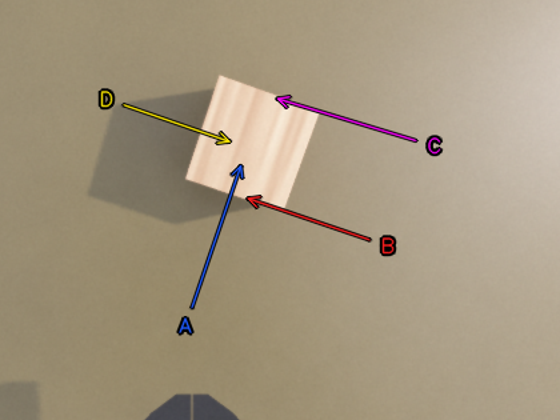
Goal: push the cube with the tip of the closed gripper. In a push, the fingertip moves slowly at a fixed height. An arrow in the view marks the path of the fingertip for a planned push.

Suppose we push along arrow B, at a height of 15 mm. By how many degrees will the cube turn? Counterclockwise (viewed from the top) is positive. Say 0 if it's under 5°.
-40
